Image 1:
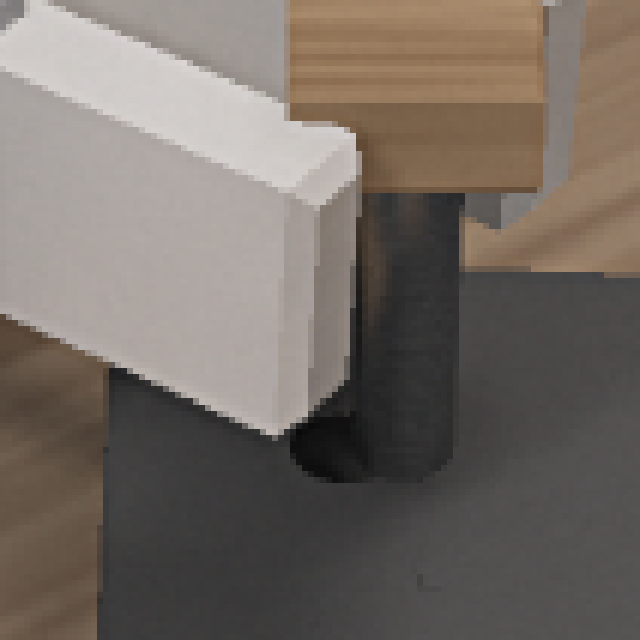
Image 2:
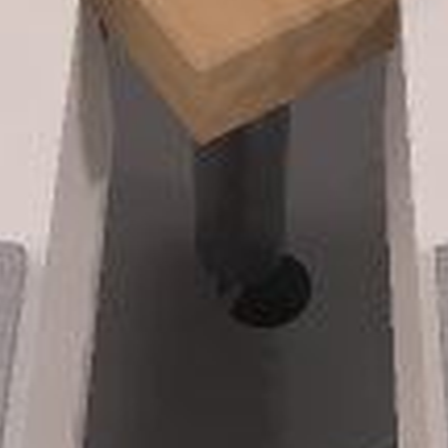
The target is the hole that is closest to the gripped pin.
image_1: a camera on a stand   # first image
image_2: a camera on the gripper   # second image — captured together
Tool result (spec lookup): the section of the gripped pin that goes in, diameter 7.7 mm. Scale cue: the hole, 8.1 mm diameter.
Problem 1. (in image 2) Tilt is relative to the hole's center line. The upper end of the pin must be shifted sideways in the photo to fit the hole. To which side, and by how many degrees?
Left, 2°

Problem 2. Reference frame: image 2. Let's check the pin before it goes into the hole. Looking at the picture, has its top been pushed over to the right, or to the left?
Right

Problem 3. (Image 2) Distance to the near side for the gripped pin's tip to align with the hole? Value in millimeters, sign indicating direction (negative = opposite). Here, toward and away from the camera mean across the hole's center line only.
3.9

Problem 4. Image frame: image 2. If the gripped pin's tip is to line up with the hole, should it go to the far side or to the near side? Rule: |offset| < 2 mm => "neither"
near side

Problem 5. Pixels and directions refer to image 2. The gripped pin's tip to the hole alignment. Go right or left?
right

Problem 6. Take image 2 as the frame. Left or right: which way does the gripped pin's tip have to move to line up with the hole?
right
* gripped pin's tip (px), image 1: (402, 450)
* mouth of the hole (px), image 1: (342, 449)
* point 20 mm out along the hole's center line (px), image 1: (360, 234)
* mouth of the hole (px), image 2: (265, 288)
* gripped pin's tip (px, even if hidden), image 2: (240, 249)
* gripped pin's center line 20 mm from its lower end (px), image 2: (241, 104)
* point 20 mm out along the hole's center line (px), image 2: (261, 137)
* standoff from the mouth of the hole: 0.3 mm
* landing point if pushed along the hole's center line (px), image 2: (240, 251)
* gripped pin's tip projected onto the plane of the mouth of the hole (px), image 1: (402, 453)
